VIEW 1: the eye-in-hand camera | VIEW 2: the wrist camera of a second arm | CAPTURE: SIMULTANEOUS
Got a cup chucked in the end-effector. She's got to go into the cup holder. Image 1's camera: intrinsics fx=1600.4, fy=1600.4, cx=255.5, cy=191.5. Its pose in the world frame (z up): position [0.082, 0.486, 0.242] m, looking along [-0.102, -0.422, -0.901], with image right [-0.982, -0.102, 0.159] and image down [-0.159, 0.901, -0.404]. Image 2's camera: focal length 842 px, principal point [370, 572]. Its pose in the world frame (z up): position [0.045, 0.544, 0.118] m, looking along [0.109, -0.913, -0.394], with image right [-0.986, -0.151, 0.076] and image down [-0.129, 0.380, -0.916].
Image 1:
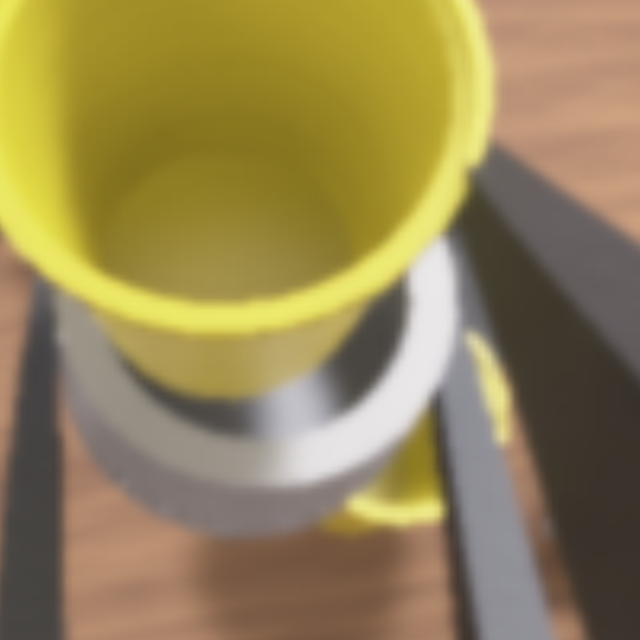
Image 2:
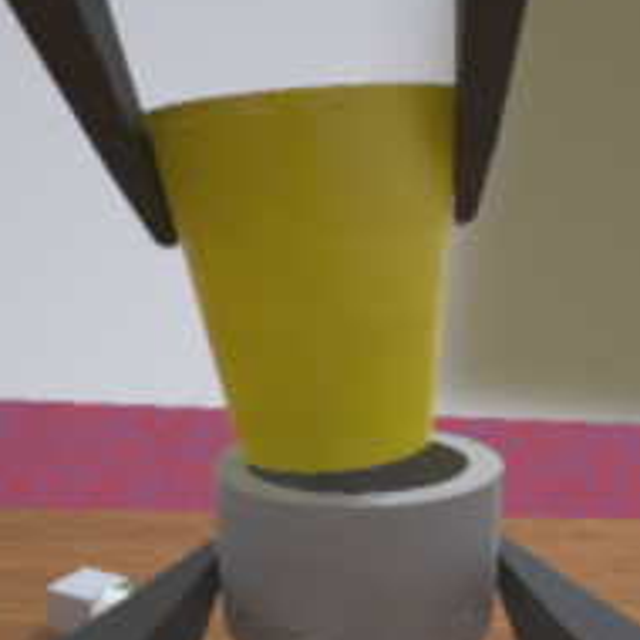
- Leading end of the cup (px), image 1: [227, 266]
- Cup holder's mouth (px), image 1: [257, 288]
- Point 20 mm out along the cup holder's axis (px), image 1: [274, 215]
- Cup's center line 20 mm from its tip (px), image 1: [225, 193]
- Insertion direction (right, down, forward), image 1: [-0.08, 0.40, 0.91]
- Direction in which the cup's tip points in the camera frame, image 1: [-0.01, 0.39, 0.92]
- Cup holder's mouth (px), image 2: [357, 459]
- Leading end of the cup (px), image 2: [335, 443]
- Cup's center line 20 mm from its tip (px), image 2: [322, 304]
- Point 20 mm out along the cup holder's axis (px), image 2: [356, 321]
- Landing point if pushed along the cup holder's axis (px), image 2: [335, 457]
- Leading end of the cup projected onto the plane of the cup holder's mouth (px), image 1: [225, 274]
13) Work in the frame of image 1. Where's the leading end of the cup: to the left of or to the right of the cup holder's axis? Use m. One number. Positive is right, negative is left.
-0.004
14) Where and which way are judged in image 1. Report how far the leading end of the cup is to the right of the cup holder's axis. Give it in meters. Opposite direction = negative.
-0.004
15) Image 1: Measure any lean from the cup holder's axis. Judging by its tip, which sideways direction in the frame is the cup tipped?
Right
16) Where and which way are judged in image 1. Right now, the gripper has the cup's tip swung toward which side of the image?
Right
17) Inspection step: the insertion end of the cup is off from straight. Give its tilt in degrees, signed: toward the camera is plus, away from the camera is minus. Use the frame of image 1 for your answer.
-2°
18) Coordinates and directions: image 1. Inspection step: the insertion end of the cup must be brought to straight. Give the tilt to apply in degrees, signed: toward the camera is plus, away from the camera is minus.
2°
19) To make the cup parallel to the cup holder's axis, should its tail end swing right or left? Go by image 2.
Right
